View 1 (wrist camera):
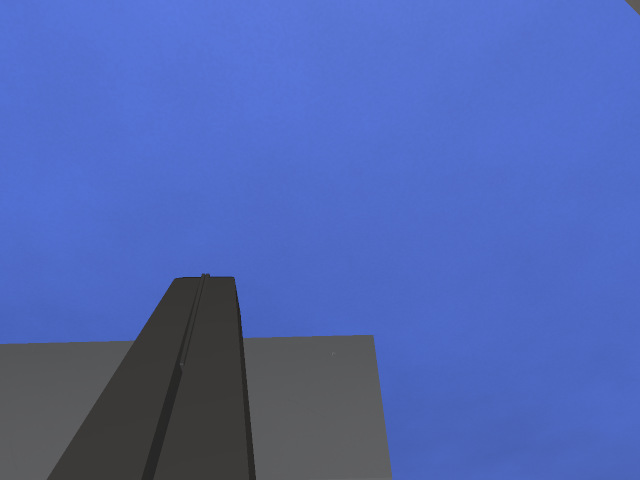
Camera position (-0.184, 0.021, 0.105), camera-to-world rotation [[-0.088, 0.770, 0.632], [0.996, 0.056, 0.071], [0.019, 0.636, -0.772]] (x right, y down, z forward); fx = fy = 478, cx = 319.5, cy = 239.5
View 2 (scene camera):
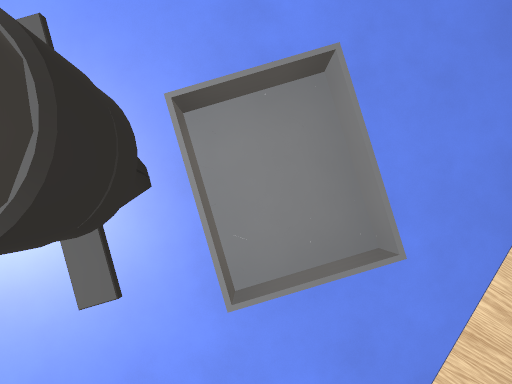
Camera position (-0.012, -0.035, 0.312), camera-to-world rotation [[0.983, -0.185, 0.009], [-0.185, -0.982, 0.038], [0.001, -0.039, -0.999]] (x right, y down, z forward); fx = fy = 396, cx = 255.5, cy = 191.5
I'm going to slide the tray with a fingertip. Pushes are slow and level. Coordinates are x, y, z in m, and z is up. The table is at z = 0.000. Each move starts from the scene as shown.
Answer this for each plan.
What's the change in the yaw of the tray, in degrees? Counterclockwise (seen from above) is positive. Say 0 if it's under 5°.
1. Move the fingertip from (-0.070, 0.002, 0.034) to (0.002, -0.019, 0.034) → 0
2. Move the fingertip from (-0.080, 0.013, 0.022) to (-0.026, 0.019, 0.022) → -11
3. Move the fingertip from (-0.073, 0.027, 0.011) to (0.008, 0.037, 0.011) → -30
